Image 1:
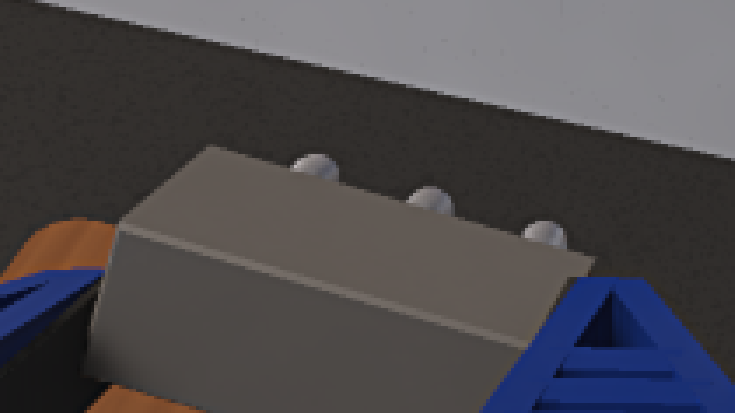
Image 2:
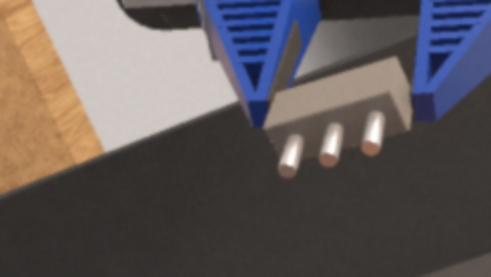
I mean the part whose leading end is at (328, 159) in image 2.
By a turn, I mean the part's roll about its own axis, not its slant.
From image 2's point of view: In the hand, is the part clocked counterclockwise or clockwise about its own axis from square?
counterclockwise
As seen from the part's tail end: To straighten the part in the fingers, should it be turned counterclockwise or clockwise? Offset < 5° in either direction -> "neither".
counterclockwise
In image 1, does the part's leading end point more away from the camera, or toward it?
away
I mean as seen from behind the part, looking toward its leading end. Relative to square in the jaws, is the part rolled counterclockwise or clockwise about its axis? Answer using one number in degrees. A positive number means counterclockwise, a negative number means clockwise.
-16
